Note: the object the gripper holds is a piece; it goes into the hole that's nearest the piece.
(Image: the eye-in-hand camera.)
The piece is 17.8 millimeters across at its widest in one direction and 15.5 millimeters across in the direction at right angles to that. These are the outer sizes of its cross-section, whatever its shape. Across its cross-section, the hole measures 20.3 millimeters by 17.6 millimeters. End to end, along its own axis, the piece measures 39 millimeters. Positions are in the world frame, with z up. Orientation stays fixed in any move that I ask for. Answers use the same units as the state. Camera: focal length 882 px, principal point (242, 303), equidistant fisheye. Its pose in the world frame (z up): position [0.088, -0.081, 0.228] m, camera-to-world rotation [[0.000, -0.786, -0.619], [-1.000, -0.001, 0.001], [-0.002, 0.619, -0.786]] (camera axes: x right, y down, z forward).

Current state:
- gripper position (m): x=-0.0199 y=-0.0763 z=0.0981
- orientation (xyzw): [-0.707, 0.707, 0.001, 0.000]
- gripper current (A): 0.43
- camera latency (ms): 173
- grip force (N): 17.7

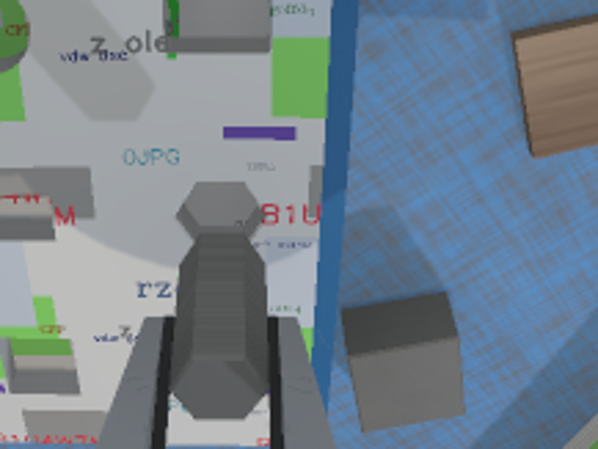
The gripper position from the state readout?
x=-0.0199 y=-0.0763 z=0.0981
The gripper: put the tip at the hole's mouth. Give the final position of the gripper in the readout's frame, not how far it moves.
x=-0.0197 y=-0.0754 z=0.0809
